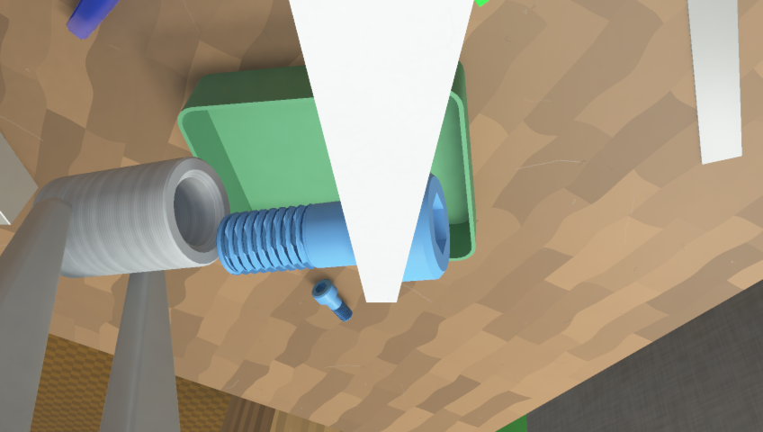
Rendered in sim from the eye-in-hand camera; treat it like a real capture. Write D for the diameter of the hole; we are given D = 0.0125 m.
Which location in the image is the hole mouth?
(200, 210)
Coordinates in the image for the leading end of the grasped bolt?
(232, 244)
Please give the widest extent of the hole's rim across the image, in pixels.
70 px
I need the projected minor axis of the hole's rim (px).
42 px
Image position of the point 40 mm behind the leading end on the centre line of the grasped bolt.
(438, 223)
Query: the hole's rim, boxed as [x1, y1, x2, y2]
[178, 176, 221, 245]
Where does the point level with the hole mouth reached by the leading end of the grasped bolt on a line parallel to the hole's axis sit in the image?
(226, 244)
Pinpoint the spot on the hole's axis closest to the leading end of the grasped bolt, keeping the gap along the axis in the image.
(207, 210)
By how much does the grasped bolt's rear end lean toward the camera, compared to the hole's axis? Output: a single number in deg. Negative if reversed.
-1
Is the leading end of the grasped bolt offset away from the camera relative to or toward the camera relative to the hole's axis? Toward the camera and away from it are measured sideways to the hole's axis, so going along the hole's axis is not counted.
away
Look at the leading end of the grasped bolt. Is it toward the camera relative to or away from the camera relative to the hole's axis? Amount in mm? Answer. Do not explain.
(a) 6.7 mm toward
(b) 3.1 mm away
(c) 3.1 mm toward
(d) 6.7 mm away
d
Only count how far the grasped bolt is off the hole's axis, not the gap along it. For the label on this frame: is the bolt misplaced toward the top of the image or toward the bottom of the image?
Bottom
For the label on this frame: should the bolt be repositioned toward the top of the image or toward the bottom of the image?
Top
